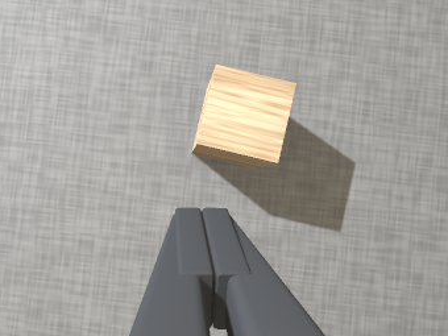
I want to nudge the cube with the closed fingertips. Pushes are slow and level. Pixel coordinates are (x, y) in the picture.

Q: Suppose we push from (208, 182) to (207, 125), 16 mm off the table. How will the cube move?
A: It slides, and turns clockwise by about 30° (seen from above).

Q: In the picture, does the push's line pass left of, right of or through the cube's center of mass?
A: Left of it

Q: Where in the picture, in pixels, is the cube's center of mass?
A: (238, 121)

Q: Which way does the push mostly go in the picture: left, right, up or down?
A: up
